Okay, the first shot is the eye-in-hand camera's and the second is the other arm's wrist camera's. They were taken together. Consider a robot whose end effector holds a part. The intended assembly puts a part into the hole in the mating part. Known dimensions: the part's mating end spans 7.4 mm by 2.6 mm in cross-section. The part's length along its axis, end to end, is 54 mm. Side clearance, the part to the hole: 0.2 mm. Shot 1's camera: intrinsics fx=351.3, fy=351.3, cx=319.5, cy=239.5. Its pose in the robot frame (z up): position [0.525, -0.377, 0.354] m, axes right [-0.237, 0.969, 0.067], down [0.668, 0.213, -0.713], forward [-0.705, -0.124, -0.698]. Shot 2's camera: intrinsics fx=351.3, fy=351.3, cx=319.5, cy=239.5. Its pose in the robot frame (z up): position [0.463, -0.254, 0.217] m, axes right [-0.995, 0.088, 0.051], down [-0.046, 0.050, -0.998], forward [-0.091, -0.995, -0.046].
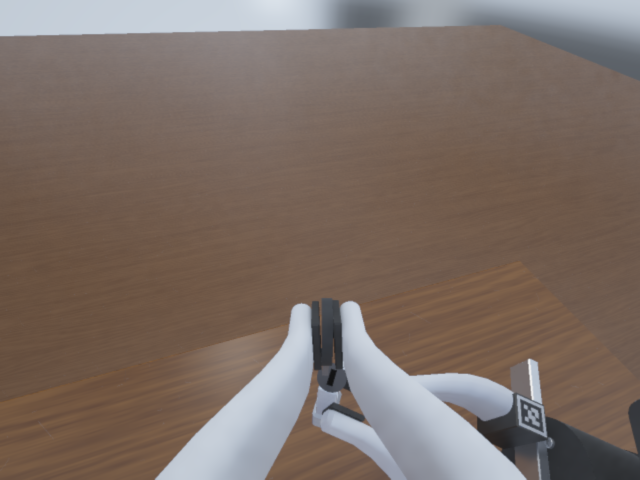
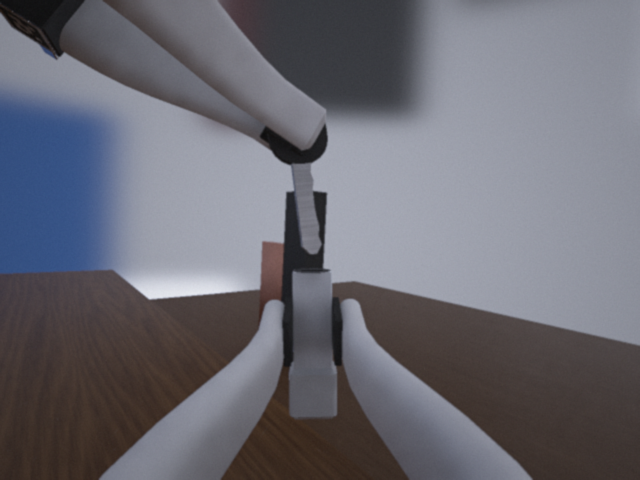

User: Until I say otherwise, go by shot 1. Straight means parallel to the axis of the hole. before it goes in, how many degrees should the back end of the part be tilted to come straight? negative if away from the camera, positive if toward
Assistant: -7°
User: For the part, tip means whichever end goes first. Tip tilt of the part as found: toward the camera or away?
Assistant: As found, the tip is tilted 7° away from the camera.
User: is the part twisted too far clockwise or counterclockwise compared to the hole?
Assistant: counterclockwise
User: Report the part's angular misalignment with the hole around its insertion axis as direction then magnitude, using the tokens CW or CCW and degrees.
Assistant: CCW 17
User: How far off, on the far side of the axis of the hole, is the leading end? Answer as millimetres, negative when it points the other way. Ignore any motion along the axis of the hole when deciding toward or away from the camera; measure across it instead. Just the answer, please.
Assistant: +1
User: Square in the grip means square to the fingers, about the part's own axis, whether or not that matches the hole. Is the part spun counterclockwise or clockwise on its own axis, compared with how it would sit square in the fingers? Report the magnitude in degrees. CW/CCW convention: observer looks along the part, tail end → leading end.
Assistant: clockwise, 2°
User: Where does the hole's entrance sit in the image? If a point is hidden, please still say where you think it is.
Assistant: x=331, y=377
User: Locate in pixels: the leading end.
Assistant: x=325, y=368
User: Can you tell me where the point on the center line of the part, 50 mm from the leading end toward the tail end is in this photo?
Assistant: x=327, y=323
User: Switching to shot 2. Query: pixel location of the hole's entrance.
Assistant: x=312, y=270
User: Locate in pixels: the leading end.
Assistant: x=312, y=253
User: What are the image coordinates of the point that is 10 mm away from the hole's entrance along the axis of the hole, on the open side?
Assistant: x=311, y=242
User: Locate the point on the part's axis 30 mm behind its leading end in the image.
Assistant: x=302, y=171
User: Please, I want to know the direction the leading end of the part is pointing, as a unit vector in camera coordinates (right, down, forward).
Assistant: [0.13, 0.99, 0.04]
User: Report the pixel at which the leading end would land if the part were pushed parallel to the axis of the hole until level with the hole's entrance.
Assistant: x=313, y=269
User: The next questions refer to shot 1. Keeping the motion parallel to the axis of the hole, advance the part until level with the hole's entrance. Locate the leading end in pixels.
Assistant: x=324, y=374
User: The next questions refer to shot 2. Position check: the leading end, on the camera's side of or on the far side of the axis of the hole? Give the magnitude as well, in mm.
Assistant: far side, 4 mm
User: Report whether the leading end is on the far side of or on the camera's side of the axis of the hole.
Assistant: far side
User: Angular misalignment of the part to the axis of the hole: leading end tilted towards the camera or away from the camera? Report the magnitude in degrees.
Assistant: 0°
